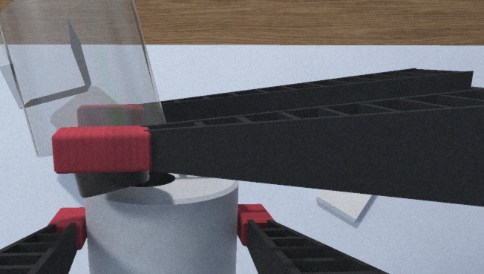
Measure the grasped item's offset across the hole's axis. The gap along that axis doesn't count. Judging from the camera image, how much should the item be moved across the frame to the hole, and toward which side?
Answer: 8 mm toward the right
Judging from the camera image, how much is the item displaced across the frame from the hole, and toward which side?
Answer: 8 mm toward the left
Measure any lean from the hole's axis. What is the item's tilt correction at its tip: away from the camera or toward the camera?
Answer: The tip needs 13° away from the camera.
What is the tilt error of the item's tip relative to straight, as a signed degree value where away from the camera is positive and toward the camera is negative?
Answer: -13°
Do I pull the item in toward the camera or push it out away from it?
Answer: Push it out away from the camera, 23 mm.
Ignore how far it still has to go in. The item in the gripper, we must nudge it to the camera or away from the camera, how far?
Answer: Away from the camera, 23 mm.
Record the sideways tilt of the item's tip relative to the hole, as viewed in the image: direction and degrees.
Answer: Right, 13°
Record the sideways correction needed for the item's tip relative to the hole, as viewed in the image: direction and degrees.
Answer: Left, 13°
